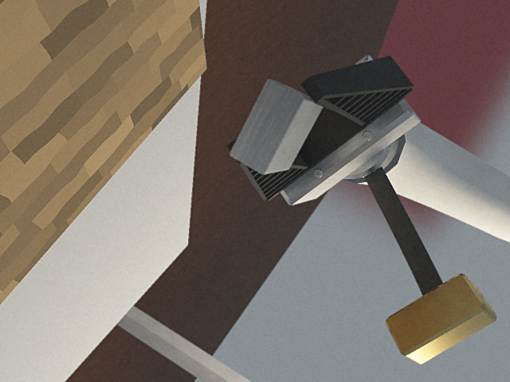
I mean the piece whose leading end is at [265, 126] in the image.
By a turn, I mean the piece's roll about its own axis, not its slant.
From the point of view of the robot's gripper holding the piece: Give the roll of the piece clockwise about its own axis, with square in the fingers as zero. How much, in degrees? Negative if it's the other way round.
24

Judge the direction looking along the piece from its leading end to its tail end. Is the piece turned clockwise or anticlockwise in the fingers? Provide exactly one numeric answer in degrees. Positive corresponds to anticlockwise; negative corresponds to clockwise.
24
